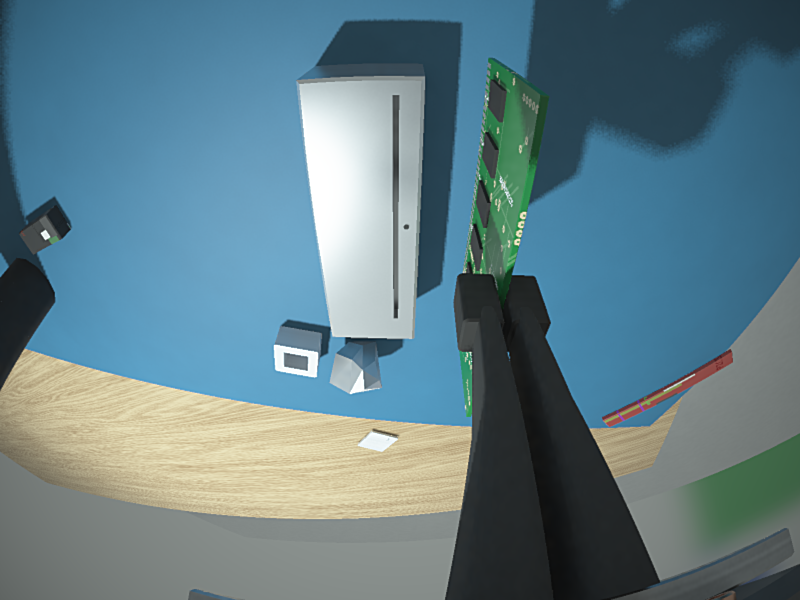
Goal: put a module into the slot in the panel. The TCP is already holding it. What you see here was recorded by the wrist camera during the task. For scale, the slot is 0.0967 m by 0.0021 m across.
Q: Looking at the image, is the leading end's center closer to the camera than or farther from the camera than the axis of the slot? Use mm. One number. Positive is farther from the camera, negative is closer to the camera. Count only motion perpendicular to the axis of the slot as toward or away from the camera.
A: -12.2

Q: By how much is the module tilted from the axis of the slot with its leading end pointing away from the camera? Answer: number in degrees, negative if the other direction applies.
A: +0.3

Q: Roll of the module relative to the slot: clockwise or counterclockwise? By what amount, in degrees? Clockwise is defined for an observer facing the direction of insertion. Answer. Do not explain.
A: Clockwise, 0.3 deg

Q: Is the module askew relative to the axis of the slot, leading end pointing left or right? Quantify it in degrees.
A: Left, 0.7 deg

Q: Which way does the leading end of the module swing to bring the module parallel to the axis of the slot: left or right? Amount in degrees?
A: Right, 0.7 deg

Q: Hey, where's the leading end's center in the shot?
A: (473, 211)

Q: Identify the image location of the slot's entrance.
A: (395, 226)

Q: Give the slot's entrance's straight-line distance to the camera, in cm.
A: 14.1 cm

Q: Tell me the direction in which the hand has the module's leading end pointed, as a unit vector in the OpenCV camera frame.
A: [0.01, -0.69, 0.73]

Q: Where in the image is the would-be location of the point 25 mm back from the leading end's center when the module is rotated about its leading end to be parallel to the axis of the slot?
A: (485, 260)

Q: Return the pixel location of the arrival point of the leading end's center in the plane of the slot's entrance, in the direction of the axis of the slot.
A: (468, 191)

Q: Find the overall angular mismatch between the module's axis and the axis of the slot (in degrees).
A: 0.8 deg
